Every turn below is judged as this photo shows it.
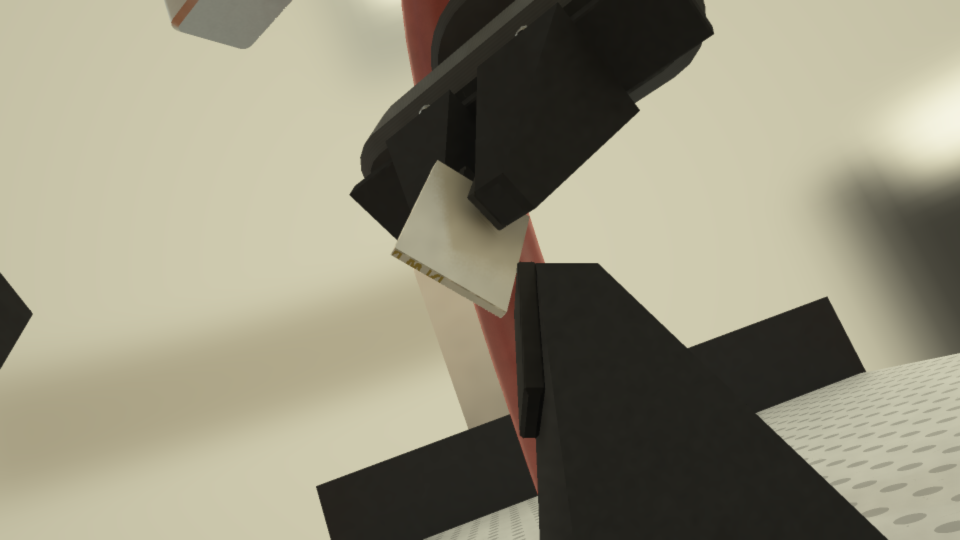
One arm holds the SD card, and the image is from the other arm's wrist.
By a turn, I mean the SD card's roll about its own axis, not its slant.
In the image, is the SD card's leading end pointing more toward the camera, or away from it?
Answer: Toward
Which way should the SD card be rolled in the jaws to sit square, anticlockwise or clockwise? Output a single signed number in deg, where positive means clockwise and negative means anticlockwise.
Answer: 18
